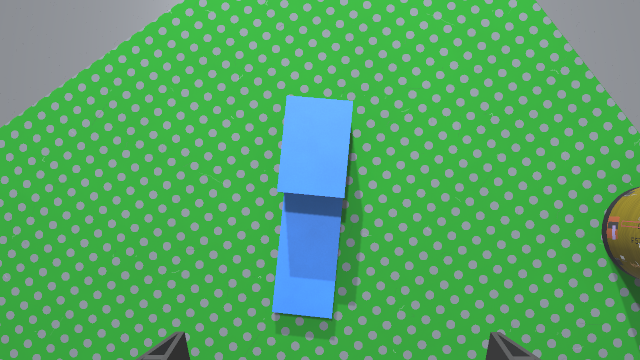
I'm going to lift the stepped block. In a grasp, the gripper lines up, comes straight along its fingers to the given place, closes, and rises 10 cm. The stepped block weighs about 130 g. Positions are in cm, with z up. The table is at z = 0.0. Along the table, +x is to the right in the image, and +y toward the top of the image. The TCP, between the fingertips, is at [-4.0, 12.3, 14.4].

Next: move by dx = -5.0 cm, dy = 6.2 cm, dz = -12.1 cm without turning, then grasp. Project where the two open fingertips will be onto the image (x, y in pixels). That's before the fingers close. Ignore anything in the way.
[186, 182] and [333, 180]

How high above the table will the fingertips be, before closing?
2.3 cm

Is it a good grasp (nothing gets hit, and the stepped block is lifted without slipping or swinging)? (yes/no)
no

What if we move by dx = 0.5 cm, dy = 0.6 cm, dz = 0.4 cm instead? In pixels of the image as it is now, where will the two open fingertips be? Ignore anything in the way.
[197, 334] and [507, 335]

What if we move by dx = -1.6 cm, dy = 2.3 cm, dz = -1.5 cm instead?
[162, 268] and [424, 267]

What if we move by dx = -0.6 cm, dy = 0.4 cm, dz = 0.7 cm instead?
[159, 340] and [474, 341]

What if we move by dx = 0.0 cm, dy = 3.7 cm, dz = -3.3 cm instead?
[220, 229] and [453, 227]

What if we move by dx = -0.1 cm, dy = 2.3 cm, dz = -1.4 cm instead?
[200, 269] and [466, 268]

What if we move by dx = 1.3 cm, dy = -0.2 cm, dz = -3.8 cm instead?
[250, 318] and [482, 318]

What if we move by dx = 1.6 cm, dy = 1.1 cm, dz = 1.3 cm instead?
[223, 328] and [561, 329]

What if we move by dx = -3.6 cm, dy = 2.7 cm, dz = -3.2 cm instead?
[135, 251] and [368, 250]
